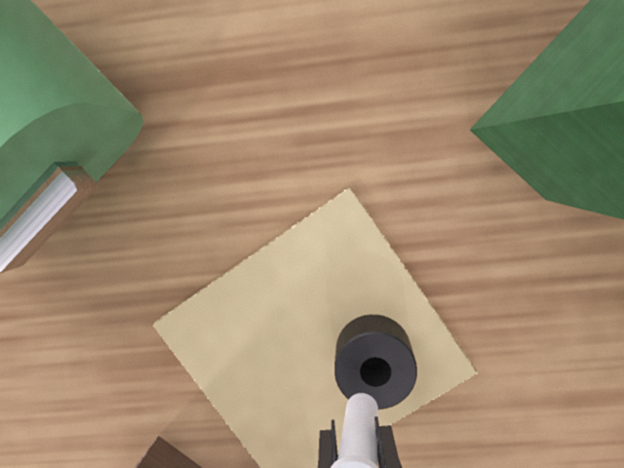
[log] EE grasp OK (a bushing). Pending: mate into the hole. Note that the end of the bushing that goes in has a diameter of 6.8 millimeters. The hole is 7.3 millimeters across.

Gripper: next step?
Tilt the bushing's rear end 3° right and 6° away from the camera, pivoting on its tip. Shift the bushing 0.0036 m right and 0.0051 m toward the camera. Then slide it straight in.
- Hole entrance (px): (375, 372)
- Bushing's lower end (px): (362, 408)
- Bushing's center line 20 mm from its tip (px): (358, 453)
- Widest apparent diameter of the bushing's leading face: 32 px
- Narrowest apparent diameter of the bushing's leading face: 30 px
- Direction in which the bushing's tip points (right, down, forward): [0.13, -0.06, 0.99]
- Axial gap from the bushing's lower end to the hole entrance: 0.0070 m
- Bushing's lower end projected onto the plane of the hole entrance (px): (361, 393)
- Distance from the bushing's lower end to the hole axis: 0.0062 m
